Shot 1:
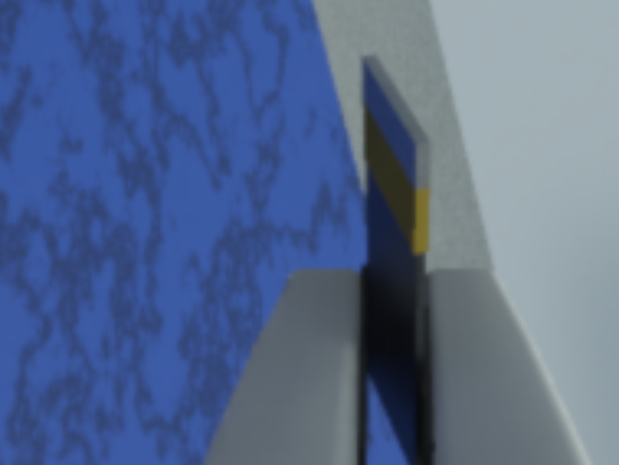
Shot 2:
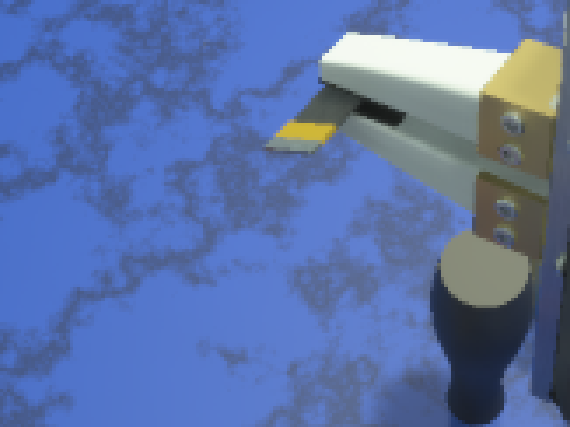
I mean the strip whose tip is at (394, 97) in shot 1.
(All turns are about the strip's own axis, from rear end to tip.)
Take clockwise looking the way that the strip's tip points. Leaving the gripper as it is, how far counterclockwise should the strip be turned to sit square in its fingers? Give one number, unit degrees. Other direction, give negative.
18.2
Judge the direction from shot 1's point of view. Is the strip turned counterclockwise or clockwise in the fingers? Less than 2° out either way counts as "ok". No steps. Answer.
counterclockwise
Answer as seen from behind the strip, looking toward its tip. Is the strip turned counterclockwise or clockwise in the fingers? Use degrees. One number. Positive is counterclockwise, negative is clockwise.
-18.2
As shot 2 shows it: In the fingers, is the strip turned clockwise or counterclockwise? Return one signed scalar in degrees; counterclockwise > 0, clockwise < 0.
18.2
